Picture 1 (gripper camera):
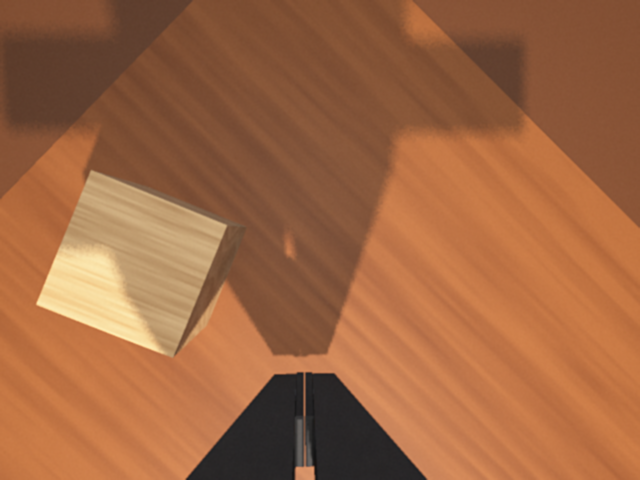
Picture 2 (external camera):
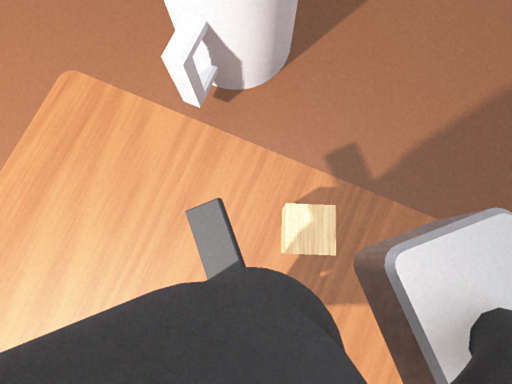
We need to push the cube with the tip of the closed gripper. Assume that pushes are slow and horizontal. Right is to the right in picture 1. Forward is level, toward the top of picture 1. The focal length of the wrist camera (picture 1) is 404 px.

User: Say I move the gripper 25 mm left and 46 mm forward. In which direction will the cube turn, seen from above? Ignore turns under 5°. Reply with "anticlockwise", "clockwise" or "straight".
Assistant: anticlockwise

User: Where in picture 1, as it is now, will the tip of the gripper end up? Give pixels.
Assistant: (199, 204)

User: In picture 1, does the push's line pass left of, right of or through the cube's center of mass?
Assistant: Right of it

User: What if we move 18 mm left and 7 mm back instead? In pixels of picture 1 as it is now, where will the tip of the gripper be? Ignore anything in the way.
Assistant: (231, 424)
